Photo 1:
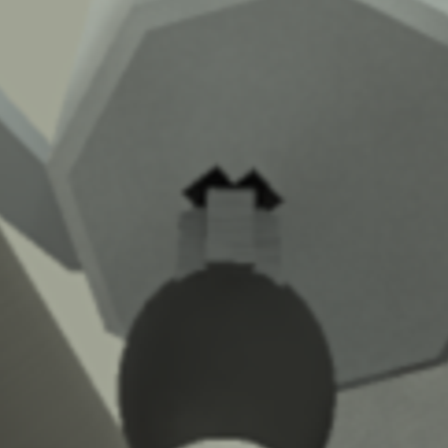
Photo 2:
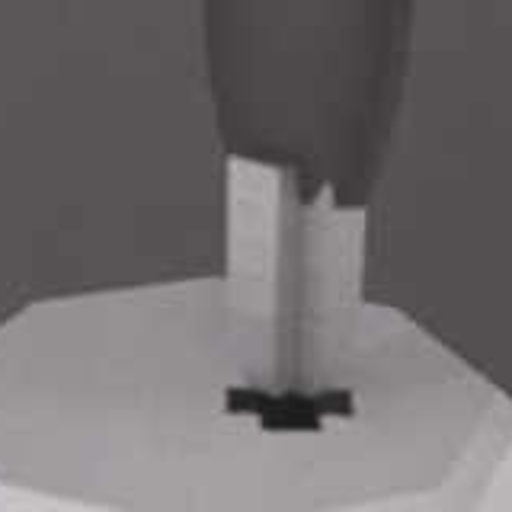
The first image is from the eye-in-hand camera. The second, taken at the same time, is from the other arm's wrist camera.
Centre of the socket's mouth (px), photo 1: (230, 213)
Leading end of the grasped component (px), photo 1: (229, 221)
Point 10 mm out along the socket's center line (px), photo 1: (229, 258)
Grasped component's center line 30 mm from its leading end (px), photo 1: (226, 381)
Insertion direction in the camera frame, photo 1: [0.03, -0.32, 0.95]
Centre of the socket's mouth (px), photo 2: (289, 401)
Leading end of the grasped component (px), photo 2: (290, 378)
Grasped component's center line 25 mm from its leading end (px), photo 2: (301, 51)
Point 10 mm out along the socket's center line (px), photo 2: (293, 279)
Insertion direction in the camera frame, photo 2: [0.00, 0.93, 0.37]
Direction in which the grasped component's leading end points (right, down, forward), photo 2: [0.00, 0.94, 0.35]
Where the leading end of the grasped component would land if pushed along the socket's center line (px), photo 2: (289, 402)
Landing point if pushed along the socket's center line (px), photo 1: (229, 212)
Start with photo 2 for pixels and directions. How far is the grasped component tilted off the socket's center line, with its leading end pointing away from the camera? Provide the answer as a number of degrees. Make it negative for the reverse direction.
-1
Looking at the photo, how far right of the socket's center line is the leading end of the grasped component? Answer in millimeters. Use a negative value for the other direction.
0.0
